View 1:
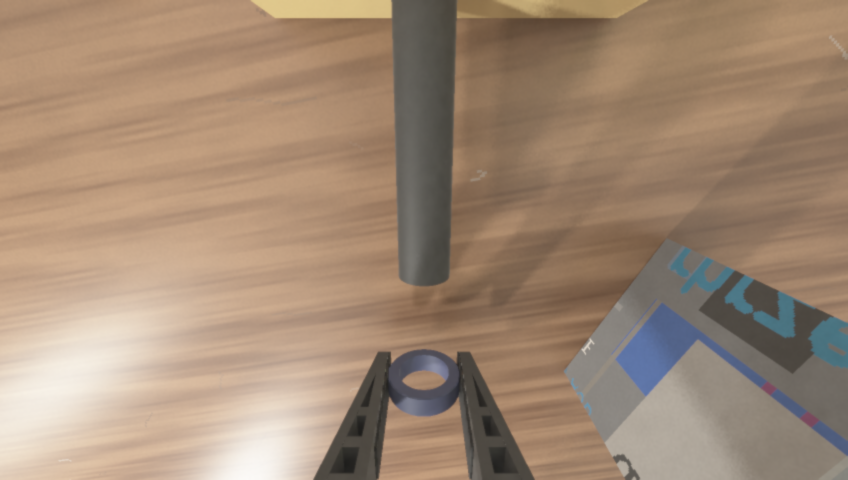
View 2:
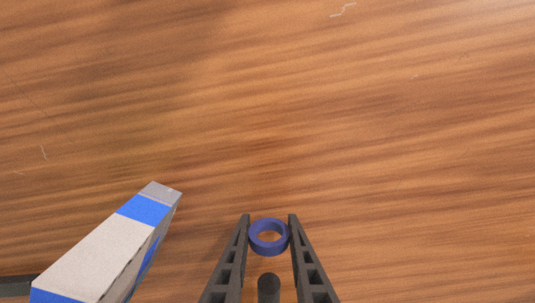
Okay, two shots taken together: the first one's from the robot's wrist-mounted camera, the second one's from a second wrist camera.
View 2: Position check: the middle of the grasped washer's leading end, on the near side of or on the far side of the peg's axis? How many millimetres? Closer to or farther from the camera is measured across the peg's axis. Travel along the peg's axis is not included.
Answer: Near side, 0.1 mm

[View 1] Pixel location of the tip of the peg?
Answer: (424, 274)

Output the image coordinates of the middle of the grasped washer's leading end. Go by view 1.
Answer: (424, 371)

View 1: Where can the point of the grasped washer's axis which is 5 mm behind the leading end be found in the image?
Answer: (423, 385)

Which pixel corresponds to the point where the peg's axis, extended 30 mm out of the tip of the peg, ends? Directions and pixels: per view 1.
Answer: (424, 372)

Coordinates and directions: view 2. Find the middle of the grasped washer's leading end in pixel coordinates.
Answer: (269, 240)

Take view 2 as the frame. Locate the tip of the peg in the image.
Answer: (268, 283)

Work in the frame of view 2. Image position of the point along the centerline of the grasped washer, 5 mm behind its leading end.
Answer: (269, 232)

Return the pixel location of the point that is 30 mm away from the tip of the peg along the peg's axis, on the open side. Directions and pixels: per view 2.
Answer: (268, 239)

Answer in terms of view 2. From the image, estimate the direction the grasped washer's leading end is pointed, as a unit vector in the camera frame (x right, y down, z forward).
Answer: [0.00, 0.95, 0.32]

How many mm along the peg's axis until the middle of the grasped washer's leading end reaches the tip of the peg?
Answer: 29.4 mm

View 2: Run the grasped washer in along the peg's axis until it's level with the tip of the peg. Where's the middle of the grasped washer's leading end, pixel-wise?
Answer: (269, 283)

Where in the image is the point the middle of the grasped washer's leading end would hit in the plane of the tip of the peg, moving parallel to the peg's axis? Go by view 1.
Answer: (424, 274)

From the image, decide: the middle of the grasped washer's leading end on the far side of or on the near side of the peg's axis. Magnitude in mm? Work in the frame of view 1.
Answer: Near side, 0.1 mm
